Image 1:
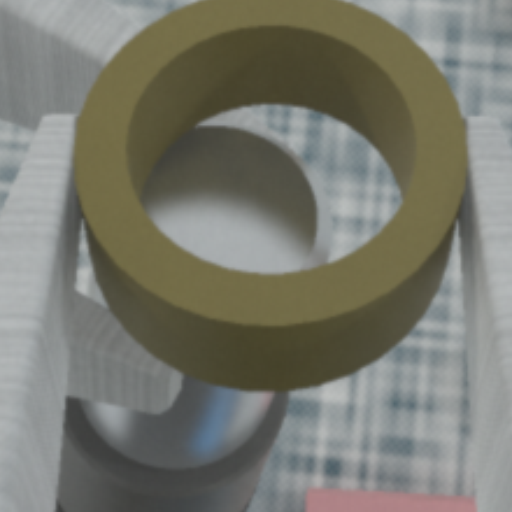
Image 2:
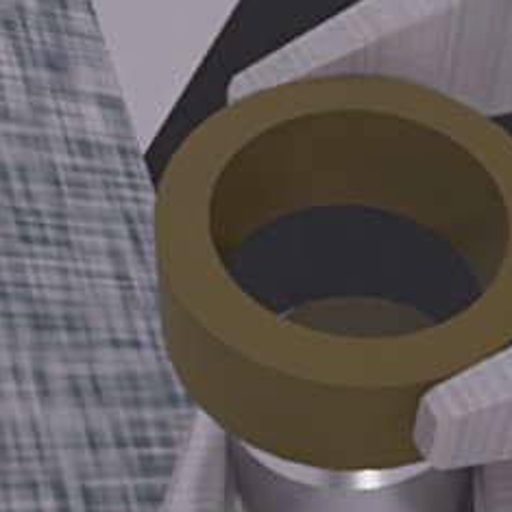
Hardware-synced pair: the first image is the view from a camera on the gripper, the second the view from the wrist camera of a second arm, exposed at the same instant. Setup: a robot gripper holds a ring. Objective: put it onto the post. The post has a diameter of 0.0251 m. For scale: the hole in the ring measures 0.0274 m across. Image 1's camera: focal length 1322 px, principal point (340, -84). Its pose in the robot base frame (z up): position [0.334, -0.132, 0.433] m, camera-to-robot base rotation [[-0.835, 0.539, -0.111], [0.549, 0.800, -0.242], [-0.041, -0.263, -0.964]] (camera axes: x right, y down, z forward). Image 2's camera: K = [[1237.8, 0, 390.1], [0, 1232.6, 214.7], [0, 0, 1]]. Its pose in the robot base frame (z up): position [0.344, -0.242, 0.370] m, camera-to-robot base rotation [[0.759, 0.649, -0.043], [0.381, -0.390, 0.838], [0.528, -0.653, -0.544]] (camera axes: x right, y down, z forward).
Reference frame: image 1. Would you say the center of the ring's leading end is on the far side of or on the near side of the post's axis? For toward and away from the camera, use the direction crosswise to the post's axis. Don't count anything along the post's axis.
Near side
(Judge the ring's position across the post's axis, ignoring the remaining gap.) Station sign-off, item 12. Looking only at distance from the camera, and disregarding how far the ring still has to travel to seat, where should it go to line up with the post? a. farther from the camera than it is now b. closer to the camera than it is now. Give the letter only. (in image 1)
a
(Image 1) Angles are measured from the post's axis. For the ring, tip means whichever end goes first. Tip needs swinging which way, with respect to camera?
Toward the camera.
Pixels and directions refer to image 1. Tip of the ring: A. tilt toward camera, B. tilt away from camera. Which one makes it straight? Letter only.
A
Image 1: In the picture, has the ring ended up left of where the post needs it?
No
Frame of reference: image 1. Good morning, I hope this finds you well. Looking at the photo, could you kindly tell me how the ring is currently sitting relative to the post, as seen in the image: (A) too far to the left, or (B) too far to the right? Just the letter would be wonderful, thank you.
B
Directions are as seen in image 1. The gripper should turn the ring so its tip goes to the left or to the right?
So the tip goes to the left.
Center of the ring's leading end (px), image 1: (271, 216)
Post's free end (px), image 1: (220, 209)
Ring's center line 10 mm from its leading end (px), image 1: (271, 163)
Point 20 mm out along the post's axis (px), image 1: (250, 98)
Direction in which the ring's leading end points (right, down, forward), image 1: [-0.05, 0.68, 0.74]
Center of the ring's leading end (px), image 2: (349, 307)
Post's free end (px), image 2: (351, 371)
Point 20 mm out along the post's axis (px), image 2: (346, 219)
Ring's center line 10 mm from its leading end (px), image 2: (357, 243)
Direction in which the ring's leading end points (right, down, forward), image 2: [-0.10, 0.65, 0.75]
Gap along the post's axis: 3.5 mm
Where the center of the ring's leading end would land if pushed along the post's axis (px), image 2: (350, 331)
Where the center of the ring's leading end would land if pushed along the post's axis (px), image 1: (265, 233)
